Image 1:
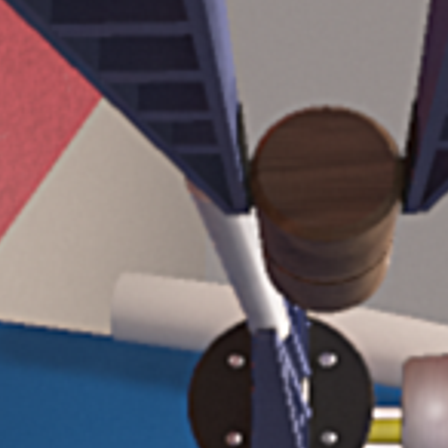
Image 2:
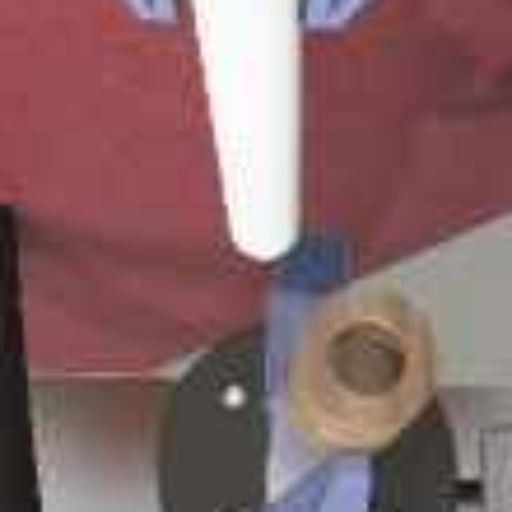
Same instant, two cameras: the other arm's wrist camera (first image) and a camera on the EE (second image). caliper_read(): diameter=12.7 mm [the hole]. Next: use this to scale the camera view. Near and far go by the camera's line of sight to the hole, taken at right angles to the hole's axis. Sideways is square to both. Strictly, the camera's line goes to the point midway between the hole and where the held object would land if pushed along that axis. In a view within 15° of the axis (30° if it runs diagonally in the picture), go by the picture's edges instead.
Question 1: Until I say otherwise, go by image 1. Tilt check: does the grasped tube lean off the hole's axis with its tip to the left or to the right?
left
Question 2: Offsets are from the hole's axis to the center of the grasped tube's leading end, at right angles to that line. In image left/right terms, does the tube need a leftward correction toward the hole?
No
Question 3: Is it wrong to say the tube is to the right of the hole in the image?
Yes
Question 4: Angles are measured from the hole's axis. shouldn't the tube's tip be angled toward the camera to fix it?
no
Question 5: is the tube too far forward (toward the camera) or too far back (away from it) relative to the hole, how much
too far back, 21 mm
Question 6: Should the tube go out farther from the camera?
No
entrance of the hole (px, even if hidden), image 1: (325,254)
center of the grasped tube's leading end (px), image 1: (214,175)
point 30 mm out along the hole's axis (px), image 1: (324,308)
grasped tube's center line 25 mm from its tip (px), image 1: (230,220)
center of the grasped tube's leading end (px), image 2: (264,224)
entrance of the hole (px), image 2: (367,356)
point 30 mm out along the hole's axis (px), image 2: (391,314)
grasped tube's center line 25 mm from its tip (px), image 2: (261,183)
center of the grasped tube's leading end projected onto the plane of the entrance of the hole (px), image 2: (264,226)
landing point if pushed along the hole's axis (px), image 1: (213,172)
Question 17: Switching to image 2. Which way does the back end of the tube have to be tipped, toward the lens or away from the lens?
Away from the lens
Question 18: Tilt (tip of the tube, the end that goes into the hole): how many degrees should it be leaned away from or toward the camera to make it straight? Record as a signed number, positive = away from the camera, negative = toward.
-3°
